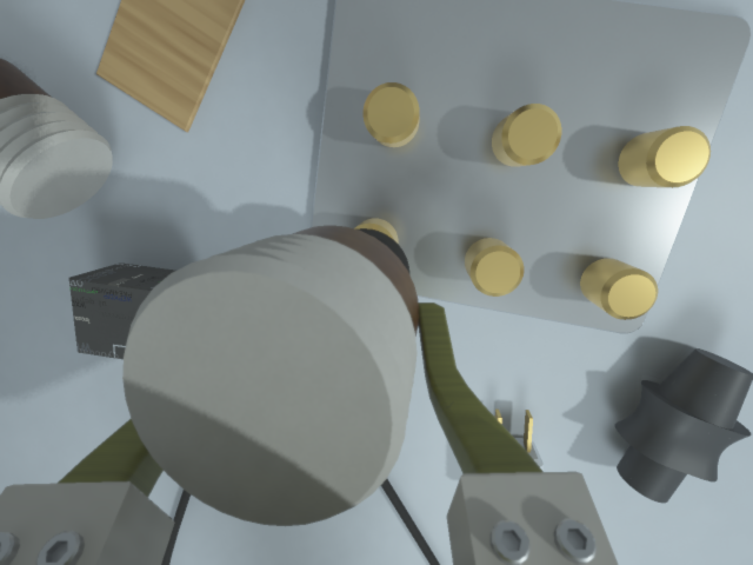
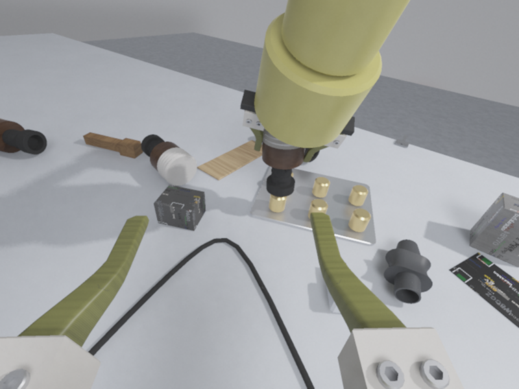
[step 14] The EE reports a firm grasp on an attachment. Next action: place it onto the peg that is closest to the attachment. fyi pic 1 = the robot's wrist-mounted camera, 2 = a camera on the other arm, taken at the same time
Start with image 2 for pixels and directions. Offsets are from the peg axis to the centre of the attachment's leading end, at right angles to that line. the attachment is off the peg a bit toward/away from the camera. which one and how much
toward, 5.6 mm
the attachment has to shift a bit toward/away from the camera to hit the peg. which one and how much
away, 5.6 mm
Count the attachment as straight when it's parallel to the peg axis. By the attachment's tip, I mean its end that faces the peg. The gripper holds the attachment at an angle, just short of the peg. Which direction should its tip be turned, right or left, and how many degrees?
Left, 3.8 degrees
